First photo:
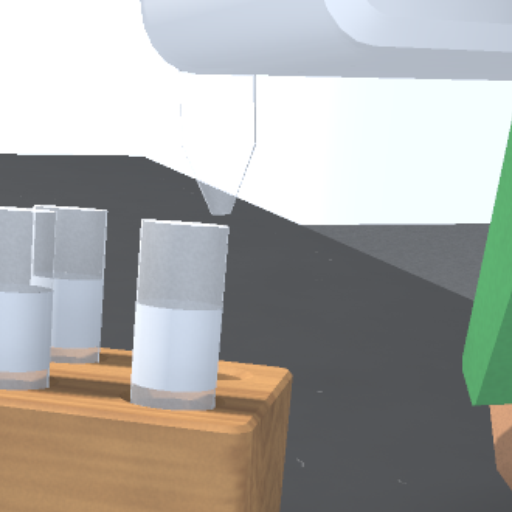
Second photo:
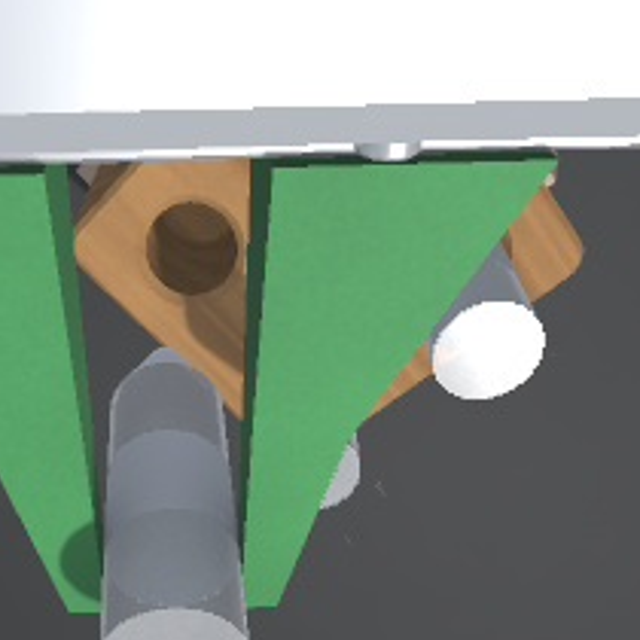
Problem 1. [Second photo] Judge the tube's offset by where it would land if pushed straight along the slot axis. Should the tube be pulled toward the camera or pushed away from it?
pulled
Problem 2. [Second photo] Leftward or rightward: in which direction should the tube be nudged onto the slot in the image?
Rightward
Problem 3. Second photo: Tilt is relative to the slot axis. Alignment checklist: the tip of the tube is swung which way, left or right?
left
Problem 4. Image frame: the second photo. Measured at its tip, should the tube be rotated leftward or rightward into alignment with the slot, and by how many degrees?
Rightward, 6.2°
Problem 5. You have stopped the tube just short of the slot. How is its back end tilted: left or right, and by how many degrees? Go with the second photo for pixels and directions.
Right, 6.2°
